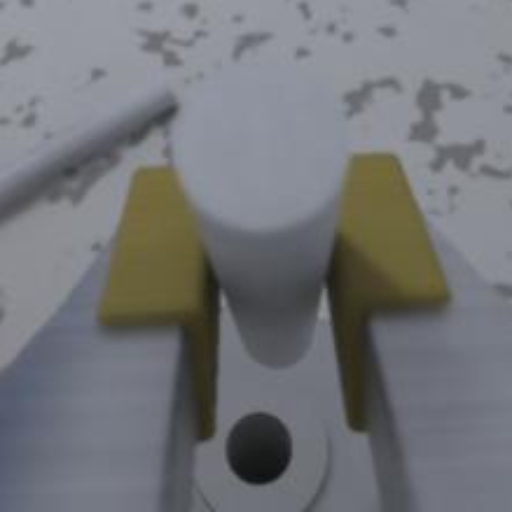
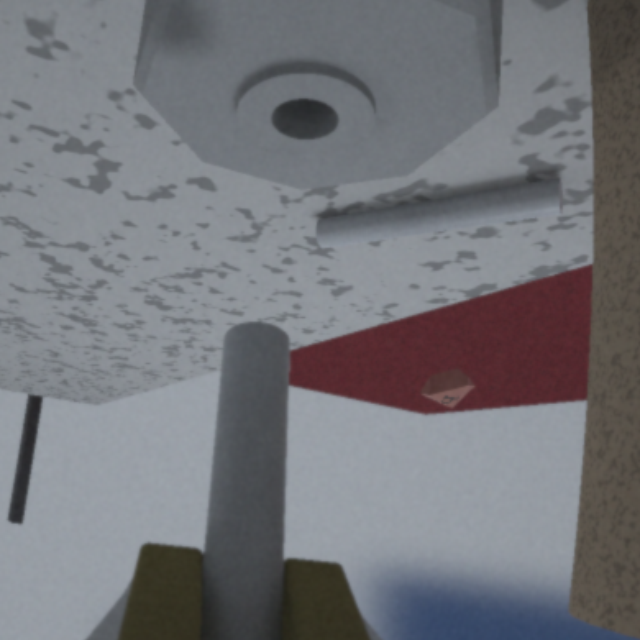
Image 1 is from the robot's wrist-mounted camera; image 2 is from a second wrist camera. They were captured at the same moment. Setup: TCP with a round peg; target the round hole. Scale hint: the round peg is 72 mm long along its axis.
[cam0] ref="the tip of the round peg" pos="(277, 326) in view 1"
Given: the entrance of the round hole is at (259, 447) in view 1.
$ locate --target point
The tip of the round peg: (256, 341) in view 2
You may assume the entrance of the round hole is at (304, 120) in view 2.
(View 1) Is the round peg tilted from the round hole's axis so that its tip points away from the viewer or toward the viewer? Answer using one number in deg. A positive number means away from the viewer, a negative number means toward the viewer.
20

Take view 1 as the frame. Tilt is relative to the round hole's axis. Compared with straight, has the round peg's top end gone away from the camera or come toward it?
Toward

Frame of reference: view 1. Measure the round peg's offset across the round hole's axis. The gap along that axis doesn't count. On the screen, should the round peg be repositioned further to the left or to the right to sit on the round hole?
It should be repositioned further to the left.
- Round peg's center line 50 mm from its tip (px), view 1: (269, 235)
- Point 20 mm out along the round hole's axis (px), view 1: (253, 388)
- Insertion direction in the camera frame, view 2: [0.11, -0.98, 0.16]
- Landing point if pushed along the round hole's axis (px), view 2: (280, 117)
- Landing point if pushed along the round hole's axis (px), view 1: (283, 445)

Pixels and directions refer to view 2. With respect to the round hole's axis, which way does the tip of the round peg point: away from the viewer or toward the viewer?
Away
